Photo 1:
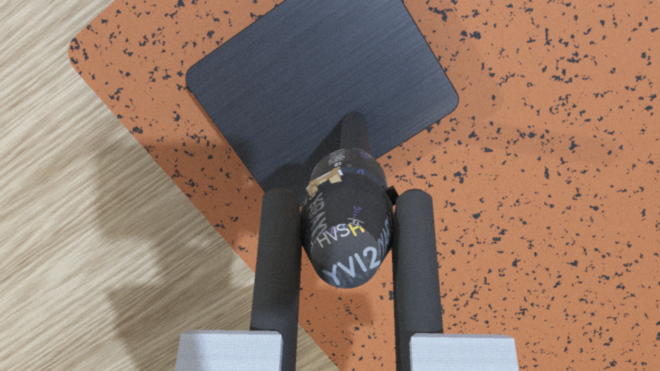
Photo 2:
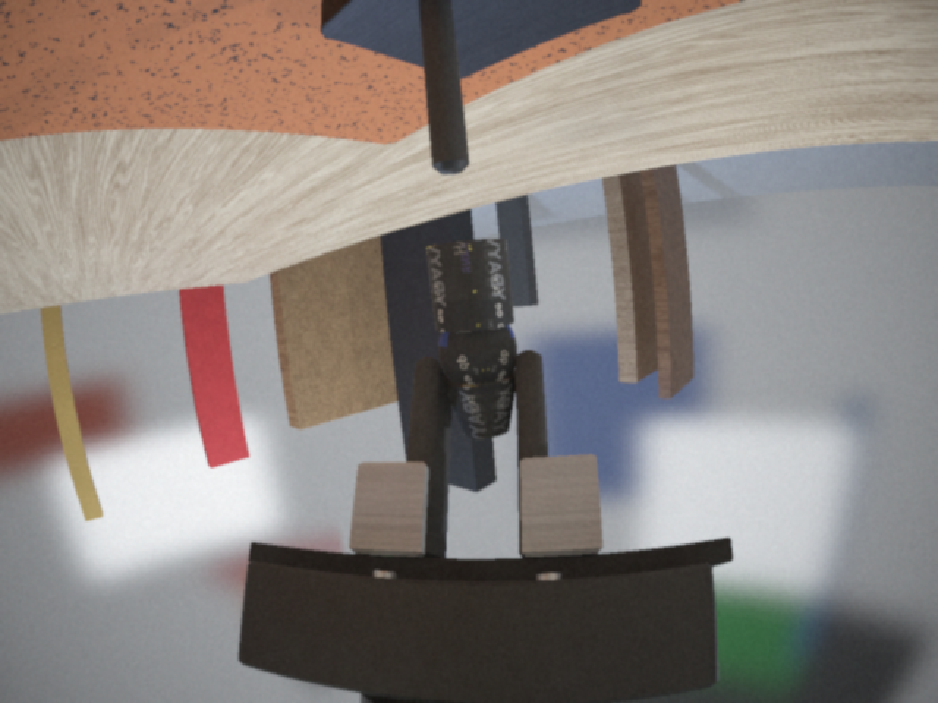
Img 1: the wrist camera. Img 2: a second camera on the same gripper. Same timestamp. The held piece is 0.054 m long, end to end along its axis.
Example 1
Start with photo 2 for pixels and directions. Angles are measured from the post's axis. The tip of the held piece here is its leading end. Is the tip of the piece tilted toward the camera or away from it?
toward
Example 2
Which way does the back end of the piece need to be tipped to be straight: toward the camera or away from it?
The back end needs to be tipped toward the camera.
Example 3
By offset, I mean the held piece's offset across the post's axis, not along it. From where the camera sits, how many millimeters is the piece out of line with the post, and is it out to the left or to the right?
2 mm, to the right
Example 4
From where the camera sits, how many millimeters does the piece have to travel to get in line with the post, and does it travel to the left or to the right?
2 mm, to the left
